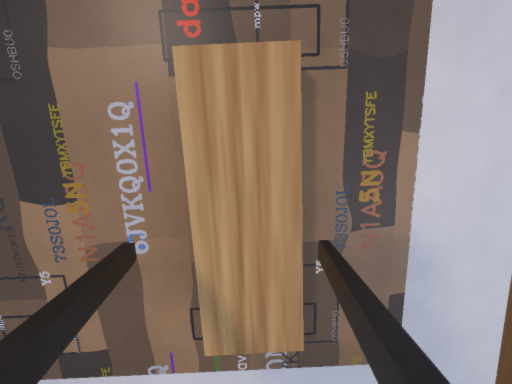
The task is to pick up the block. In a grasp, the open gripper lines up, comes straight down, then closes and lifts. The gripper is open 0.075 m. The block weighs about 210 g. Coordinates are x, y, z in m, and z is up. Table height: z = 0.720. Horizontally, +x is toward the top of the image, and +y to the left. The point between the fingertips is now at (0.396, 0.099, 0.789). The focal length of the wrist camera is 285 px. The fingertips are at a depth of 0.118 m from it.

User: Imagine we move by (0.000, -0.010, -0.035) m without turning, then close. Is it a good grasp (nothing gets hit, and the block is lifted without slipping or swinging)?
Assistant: Yes.

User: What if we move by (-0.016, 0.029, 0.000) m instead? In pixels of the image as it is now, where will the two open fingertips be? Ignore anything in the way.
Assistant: (69, 286) and (247, 283)

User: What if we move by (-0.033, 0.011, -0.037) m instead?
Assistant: (148, 276) and (281, 274)
